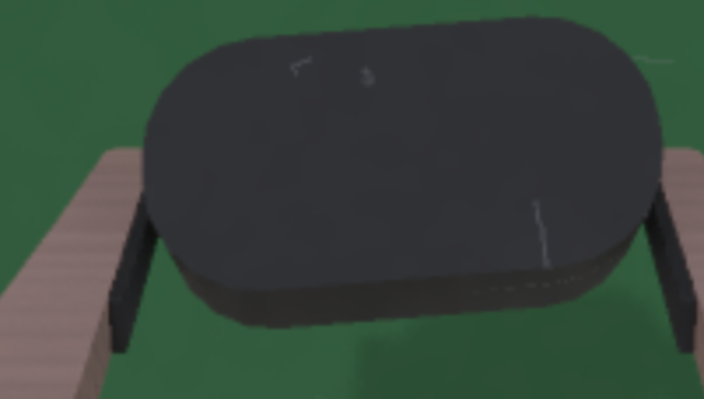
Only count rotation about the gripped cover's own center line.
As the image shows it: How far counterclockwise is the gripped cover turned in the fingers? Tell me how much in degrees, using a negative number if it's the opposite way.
+5
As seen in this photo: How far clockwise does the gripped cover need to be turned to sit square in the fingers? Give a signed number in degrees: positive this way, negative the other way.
+5
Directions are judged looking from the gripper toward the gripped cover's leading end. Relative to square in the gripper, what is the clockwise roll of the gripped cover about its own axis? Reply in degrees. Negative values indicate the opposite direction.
-5
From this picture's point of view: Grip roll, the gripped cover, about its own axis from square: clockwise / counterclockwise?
counterclockwise
